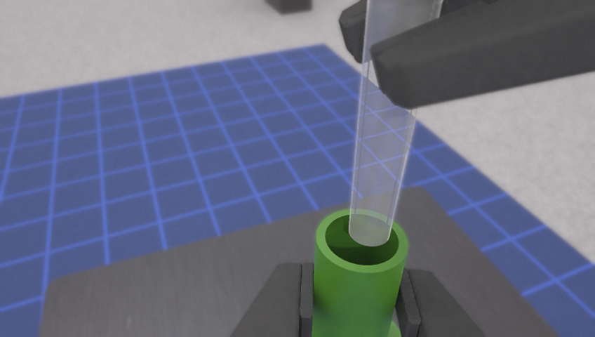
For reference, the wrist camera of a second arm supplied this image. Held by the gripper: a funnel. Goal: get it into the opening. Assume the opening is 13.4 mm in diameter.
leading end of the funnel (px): (369, 231)
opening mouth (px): (361, 237)
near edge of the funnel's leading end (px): (367, 245)
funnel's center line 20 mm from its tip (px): (383, 136)
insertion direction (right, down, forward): [-0.02, 0.83, 0.56]
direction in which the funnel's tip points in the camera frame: [-0.02, 0.83, 0.56]
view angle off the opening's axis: 47 deg
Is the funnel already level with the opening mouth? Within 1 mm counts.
yes
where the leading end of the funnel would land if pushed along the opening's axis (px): (368, 233)
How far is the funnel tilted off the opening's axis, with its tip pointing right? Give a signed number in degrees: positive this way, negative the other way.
0
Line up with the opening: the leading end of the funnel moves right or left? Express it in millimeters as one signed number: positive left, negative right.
1.2
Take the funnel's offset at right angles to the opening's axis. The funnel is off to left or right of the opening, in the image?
Right
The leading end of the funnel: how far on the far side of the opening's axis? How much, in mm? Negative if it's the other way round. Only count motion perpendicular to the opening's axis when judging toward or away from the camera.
1.5
